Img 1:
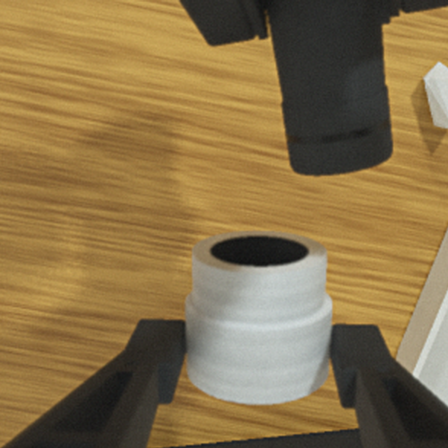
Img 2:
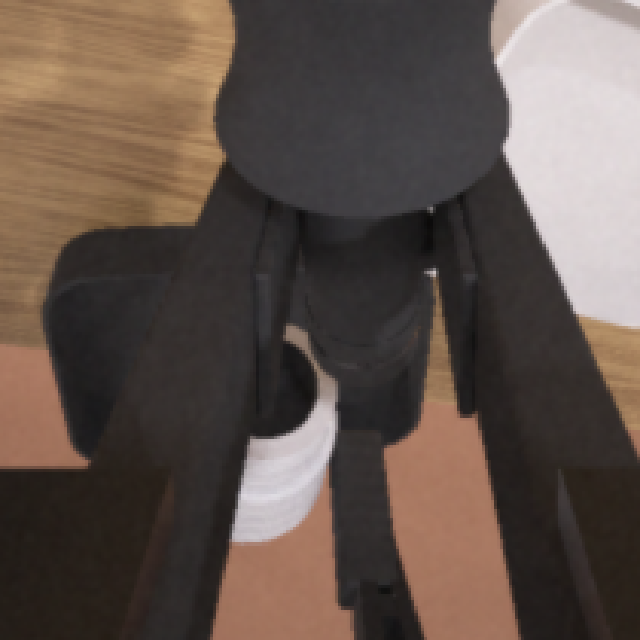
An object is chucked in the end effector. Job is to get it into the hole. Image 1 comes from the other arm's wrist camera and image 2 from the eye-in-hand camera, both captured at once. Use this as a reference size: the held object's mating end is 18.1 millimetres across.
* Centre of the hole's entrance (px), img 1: (259, 250)
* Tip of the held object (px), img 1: (341, 161)
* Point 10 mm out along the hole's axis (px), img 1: (260, 197)
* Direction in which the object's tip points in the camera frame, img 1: [0.17, 0.88, 0.44]
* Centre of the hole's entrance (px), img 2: (266, 385)
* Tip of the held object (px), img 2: (363, 336)
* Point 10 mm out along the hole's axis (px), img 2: (272, 350)
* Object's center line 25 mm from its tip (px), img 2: (362, 235)
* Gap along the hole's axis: 1.69 cm
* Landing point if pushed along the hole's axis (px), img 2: (346, 395)
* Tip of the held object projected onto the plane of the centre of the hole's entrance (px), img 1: (336, 254)
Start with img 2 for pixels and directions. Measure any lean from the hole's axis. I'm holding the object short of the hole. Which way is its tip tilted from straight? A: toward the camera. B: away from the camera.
B
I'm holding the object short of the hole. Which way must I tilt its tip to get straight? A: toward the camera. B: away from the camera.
A
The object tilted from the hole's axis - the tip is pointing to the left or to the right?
Right
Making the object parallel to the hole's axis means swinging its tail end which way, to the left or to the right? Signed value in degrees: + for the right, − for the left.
10
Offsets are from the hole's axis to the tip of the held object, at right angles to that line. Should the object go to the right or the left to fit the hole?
It should go to the left.
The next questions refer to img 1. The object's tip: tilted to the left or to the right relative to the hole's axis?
Right
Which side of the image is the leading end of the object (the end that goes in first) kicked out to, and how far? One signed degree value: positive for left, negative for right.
-10°
